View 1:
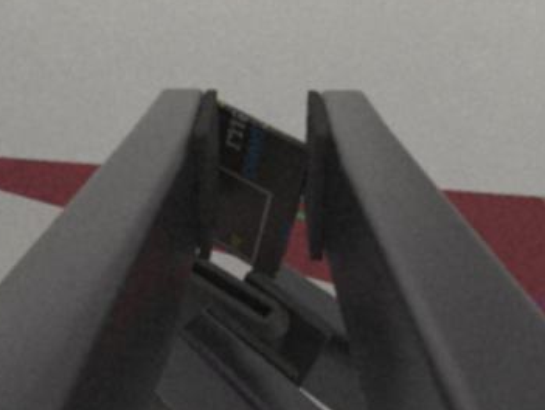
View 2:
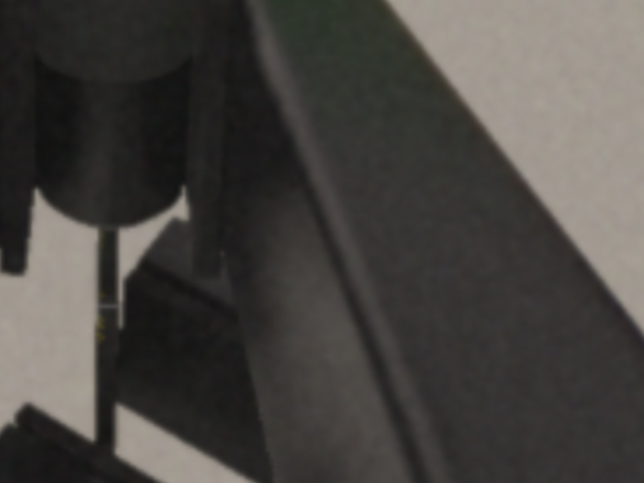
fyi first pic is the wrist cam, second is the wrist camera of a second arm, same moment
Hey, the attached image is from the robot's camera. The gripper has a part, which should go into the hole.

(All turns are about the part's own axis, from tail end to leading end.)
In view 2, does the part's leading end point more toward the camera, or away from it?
Toward
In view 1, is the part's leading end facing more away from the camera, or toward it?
Away
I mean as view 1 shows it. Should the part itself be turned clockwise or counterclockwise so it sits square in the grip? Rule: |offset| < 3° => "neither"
Counterclockwise
